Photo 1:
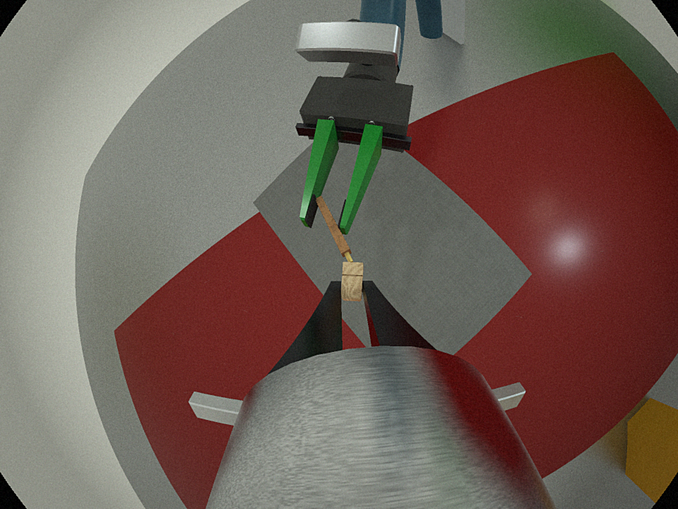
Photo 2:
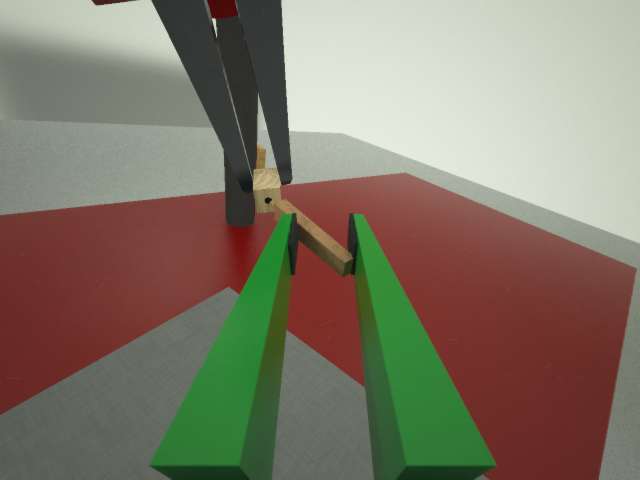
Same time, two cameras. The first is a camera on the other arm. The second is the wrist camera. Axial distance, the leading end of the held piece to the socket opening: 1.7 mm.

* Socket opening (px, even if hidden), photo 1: (353, 264)
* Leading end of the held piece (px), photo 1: (351, 262)
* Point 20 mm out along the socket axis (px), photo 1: (355, 236)
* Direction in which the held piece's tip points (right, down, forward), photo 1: [0.42, 0.85, -0.33]
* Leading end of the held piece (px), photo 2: (272, 203)
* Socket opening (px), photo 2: (268, 200)
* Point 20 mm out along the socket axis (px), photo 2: (269, 223)
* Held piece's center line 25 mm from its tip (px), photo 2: (302, 228)
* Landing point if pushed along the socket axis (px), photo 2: (272, 201)
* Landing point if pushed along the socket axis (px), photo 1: (350, 264)

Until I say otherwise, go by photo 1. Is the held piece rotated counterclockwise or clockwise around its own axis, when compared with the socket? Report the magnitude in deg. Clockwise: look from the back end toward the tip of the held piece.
Hard to tell from this view: somewhere between 13 degrees clockwise and 24 degrees counterclockwise. A closer look or another angle would help.

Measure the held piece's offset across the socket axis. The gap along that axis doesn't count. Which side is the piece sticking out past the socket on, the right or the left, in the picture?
left

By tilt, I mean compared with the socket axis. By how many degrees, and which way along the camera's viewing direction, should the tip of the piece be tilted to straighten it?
5° away from the camera

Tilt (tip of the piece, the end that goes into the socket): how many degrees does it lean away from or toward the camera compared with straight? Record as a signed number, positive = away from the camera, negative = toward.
-5°

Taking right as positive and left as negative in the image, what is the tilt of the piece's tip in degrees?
29°

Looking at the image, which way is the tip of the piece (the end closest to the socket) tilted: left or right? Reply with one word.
right
